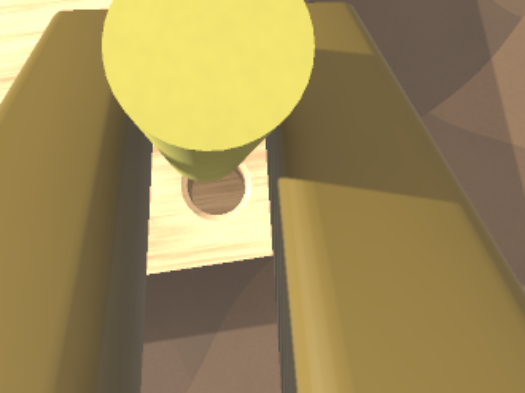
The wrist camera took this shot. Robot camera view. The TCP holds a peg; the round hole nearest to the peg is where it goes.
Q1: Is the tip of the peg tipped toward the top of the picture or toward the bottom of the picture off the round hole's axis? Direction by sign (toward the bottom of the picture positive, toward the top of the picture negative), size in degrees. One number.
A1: -4

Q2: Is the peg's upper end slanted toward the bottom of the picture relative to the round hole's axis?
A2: yes
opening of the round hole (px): [216, 184]
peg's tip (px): [204, 139]
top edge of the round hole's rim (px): [216, 155]
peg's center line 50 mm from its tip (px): [206, 89]
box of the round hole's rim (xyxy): [186, 155, 245, 214]
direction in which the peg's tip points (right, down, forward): [0.00, 0.21, 0.98]

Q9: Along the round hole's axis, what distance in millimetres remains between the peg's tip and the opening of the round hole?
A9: Unclear when looking along the axis: about 64 to 82 mm. A side view would settle it.
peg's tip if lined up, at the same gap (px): [205, 139]
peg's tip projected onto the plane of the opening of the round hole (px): [215, 184]
